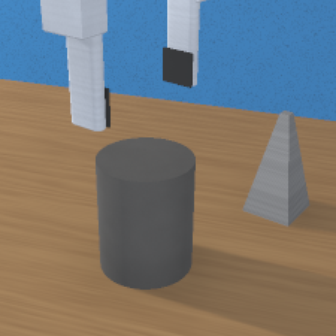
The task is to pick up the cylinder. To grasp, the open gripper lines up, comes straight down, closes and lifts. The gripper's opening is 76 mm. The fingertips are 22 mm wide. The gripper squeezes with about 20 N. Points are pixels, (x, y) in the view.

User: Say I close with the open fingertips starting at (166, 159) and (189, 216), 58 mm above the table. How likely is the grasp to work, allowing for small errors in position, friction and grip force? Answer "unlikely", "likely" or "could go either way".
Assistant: likely
